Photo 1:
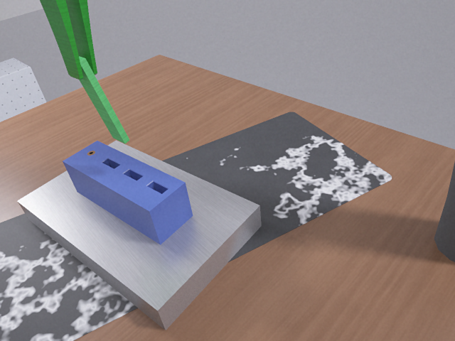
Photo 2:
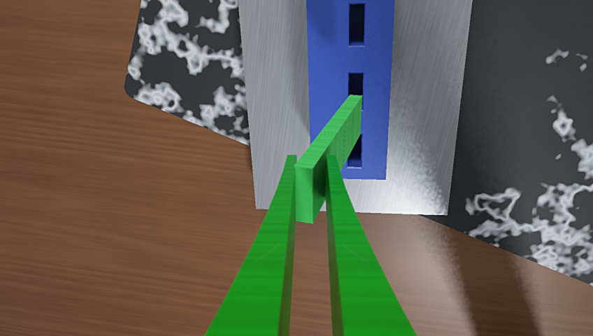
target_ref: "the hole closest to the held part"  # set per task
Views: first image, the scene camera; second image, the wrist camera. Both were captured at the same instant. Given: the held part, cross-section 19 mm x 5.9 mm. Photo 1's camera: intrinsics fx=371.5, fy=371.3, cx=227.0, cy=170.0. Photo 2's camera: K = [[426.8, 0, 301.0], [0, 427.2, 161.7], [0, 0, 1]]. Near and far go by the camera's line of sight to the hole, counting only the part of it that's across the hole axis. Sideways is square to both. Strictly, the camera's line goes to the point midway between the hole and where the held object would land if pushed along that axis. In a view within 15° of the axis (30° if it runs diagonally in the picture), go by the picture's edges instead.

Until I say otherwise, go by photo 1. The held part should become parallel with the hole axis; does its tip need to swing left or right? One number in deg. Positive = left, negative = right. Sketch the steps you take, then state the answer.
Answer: Tip at (121, 139)
50 mm back along its center line: (96, 95)
If it were straight, that would be at (104, 90)
The difference has a component of 9.4 px left
At about 1.23 px/mm, that's 9.4 / 1.23 = 7.6 mm
Its back end leans asin(7.6 / 50) = 9° that way, so its tip points right
=> +9
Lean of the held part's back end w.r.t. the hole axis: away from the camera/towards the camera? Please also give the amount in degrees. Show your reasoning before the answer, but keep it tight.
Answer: If it were straight, the held part would be seen about 60° from end-on
It's seen about 56° from end-on
Its back end leans 60 - 56 = 4° towards the camera, so its tip points away from the camera
=> towards, 4°
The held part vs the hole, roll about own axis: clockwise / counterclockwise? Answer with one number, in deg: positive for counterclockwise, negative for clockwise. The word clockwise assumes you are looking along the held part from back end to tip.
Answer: -2
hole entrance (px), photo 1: (133, 174)
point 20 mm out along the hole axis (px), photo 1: (127, 158)
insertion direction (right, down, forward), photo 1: [0.11, 0.78, 0.62]
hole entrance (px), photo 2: (355, 92)
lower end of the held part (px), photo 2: (355, 114)
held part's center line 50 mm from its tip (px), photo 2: (330, 153)
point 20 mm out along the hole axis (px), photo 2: (355, 101)
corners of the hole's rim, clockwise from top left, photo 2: (348, 73), (363, 73), (362, 110), (348, 110)
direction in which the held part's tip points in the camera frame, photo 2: [0.29, -0.38, 0.87]
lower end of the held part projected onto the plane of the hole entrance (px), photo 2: (356, 92)
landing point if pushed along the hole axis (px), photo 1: (133, 174)
